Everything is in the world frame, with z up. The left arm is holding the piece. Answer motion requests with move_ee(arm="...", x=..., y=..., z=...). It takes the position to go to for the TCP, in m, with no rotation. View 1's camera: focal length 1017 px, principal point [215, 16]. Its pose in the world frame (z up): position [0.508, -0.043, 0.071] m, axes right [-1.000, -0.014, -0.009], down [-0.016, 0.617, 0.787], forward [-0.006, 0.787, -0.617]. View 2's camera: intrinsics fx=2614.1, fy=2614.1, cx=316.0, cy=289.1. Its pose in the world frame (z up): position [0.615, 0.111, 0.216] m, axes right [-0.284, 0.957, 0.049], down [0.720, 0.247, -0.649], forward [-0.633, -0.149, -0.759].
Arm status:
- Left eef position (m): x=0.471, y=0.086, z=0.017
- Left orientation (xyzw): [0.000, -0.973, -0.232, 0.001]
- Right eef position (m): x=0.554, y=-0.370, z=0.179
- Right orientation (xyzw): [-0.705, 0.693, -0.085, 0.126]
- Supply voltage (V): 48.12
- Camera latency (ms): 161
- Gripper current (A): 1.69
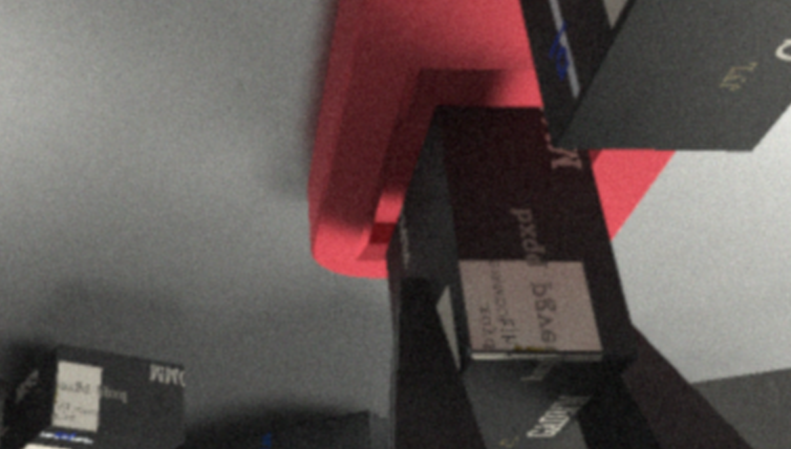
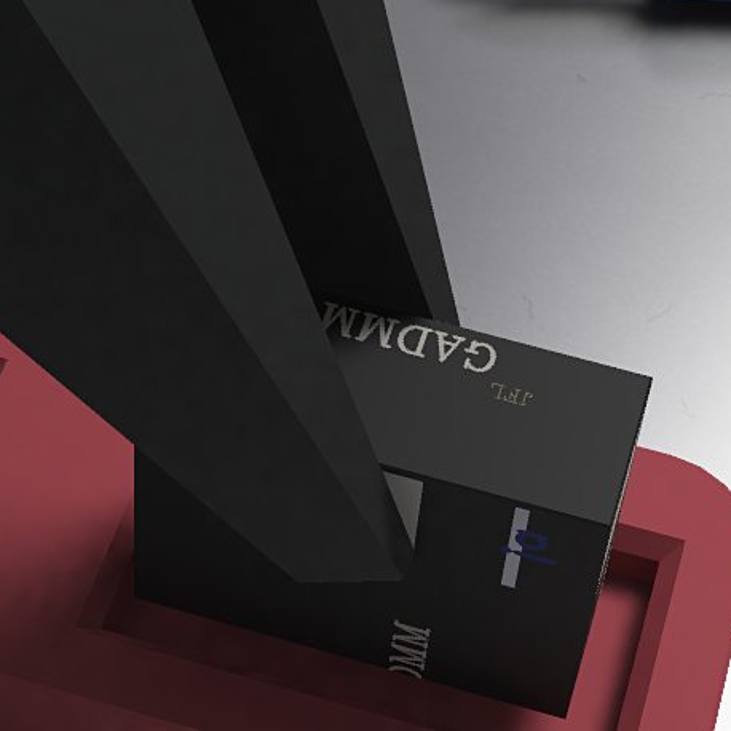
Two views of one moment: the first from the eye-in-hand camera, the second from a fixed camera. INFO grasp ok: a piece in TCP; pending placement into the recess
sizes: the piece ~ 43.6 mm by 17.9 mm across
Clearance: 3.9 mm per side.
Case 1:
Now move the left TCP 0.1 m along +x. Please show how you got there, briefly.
Now at x=0.471, y=0.086, z=0.017
Move by x=0.100, y=0.000, z=0.000
x: 0.471 + 0.100 = 0.571
y: 0.086 + 0.000 = 0.086
z: 0.017 + 0.000 = 0.017
=> move_ee(arm="left", x=0.571, y=0.086, z=0.017)

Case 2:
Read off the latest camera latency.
161 ms

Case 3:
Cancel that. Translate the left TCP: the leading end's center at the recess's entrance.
move_ee(arm="left", x=0.469, y=0.087, z=0.015)
